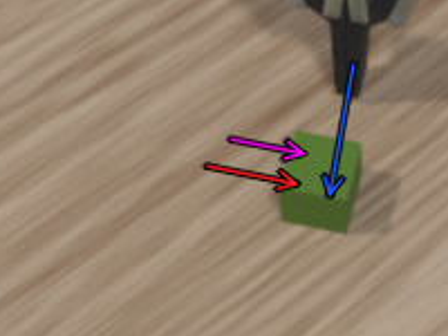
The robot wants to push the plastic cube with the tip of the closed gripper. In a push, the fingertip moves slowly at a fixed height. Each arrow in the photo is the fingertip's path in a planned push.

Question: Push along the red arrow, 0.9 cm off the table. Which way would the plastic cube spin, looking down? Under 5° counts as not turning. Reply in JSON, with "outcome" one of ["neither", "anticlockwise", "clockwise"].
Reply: {"outcome": "neither"}
